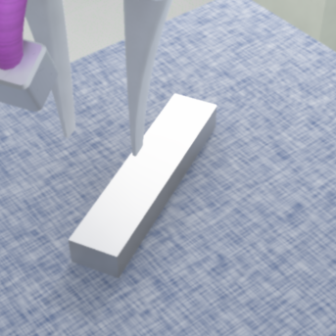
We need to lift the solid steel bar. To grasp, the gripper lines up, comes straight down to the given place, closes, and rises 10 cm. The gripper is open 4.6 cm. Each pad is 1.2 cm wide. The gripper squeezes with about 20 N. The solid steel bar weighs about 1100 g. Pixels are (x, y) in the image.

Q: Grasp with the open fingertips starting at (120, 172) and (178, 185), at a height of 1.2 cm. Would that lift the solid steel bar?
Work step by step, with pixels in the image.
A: Way in: clear.
The fingers overlap it by 1.0 cm from their tips.
Width at the pads: 3.7 cm
Once gripped, the pads press on it about 5° from head-on.
Weight: about 1100 g
Center of mass: (149, 177), 0.2 cm horizontally from the middle of where it's gripped
The pads can hold that.
Answer: Yes
